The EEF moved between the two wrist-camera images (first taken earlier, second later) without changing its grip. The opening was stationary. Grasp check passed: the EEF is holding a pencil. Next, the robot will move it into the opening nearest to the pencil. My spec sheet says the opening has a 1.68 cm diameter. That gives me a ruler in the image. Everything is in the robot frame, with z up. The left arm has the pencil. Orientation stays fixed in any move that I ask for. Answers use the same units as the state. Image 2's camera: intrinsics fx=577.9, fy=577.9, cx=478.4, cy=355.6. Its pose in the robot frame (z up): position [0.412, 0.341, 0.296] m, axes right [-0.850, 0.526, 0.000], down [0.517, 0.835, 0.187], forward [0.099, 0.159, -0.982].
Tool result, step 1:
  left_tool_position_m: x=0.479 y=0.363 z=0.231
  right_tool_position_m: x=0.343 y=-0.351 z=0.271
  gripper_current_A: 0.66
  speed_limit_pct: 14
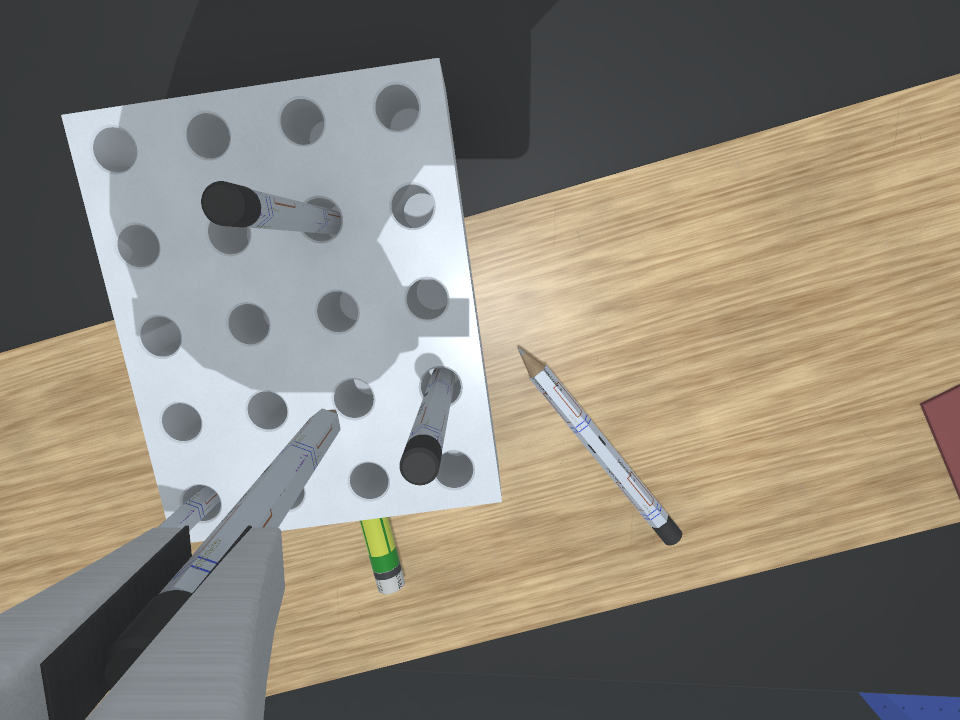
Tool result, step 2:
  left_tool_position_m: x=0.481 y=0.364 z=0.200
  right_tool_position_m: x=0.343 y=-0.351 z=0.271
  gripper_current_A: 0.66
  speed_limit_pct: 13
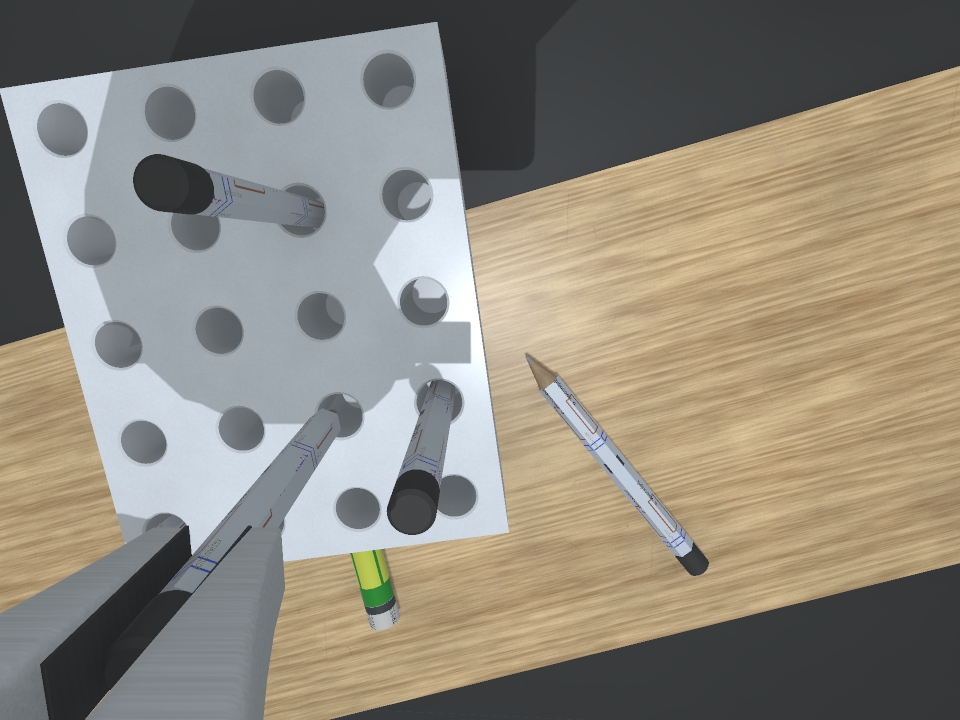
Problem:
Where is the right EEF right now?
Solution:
x=0.343 y=-0.351 z=0.271
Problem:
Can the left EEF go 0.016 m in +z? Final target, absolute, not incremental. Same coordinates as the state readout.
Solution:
x=0.481 y=0.364 z=0.216
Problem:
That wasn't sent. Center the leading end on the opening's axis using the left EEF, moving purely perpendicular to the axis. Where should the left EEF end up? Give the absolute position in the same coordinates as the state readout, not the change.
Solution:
x=0.483 y=0.367 z=0.200
